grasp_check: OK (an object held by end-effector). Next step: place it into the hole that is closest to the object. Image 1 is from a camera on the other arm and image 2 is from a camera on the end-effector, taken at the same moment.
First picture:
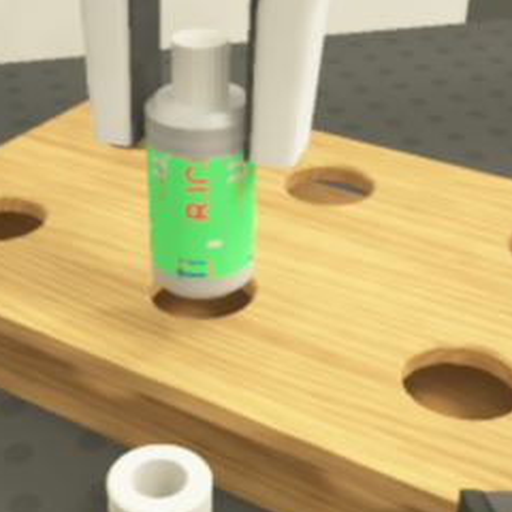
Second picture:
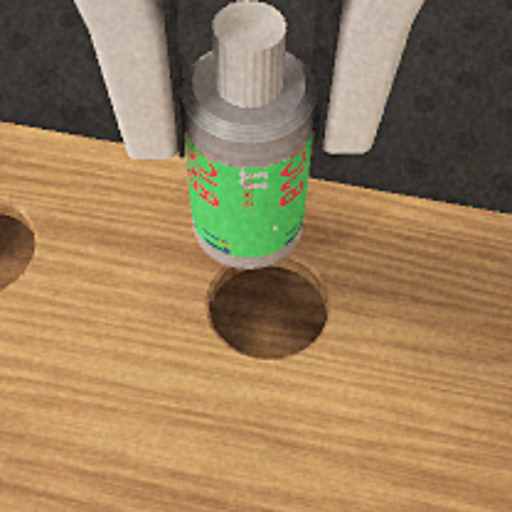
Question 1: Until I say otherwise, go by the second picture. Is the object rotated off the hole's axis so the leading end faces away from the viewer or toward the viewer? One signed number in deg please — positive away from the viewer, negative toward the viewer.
0.0

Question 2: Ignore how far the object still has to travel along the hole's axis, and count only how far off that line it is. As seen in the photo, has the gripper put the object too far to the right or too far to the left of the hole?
It has put it too far to the left.

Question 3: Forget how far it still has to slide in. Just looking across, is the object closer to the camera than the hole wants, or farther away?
farther away

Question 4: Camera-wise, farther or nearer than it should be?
Farther
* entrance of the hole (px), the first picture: (201, 287)
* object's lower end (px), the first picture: (201, 275)
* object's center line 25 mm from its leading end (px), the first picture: (201, 174)
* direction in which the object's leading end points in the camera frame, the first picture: [0.01, 0.83, 0.56]
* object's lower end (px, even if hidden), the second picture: (248, 228)
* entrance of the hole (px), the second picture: (269, 303)
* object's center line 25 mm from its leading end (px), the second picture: (248, 149)
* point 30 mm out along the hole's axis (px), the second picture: (273, 221)
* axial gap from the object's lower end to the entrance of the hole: 11.2 mm
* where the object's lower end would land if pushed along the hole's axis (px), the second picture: (247, 257)
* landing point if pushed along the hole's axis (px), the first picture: (202, 317)
